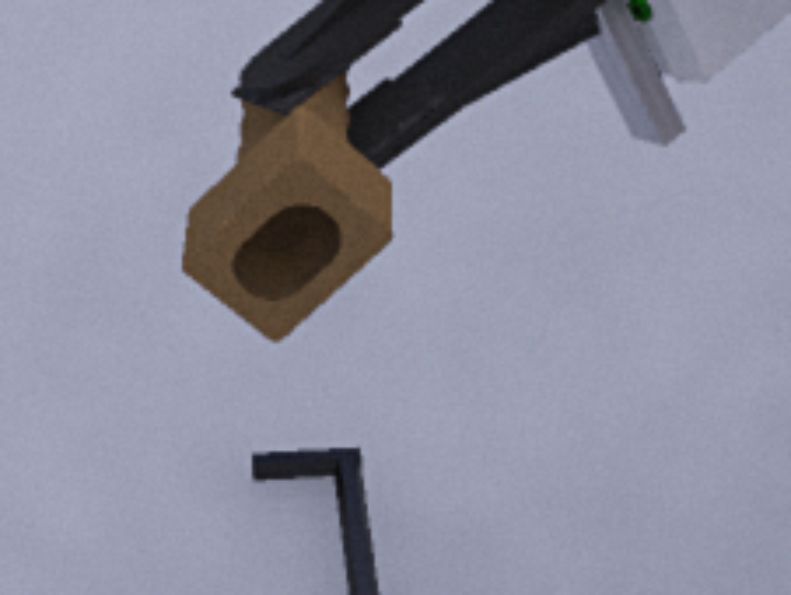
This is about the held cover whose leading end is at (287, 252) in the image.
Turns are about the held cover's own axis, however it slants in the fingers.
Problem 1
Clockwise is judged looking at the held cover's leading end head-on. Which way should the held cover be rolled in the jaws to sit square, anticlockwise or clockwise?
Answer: clockwise
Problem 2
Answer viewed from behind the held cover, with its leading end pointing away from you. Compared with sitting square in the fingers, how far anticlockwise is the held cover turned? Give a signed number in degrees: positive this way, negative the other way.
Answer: -19
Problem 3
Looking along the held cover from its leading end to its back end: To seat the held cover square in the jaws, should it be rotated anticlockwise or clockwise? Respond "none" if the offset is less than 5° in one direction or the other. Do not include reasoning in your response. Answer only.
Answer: clockwise
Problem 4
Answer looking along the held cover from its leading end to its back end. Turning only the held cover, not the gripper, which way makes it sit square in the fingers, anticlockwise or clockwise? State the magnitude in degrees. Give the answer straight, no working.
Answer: 19° clockwise
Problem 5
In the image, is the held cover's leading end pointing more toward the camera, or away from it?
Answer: toward
